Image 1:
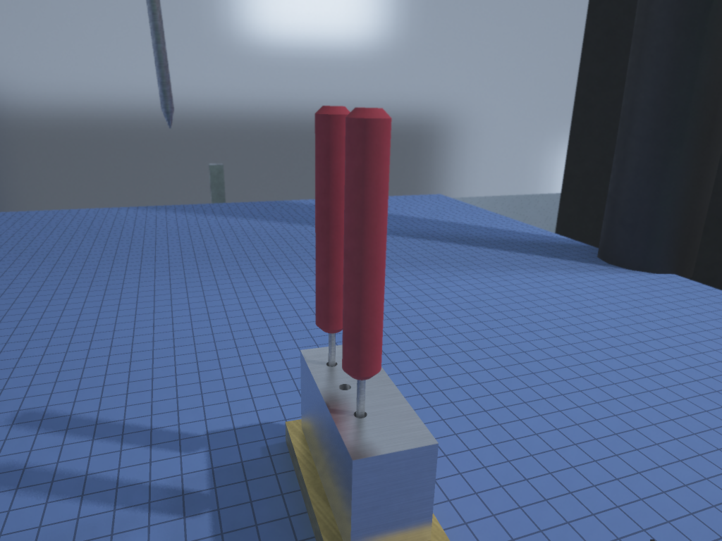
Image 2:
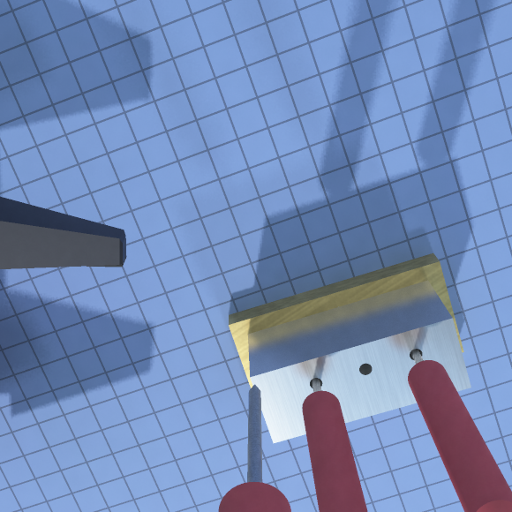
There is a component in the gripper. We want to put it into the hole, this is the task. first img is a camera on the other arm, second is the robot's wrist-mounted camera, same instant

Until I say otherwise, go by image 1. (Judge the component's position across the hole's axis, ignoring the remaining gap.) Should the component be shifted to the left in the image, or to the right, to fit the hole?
It should be shifted to the right.

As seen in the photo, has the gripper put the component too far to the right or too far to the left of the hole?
It has put it too far to the left.

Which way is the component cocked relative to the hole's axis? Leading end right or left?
Right

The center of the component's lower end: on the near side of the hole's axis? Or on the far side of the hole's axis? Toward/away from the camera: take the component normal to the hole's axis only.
Near side

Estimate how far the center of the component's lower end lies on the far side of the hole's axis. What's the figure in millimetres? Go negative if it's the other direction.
-26.8
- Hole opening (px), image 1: (344, 387)
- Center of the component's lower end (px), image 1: (170, 128)
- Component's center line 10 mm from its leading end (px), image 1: (162, 68)
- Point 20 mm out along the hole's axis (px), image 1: (345, 321)
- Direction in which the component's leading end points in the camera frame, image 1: [0.01, 0.94, 0.34]
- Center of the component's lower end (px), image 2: (254, 385)
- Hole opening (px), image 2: (365, 369)
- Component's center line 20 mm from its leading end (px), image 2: (254, 439)
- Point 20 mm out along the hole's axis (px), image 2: (378, 404)
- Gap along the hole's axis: 71.1 mm
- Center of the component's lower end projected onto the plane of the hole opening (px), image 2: (247, 259)
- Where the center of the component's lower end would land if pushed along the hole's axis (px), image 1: (199, 460)
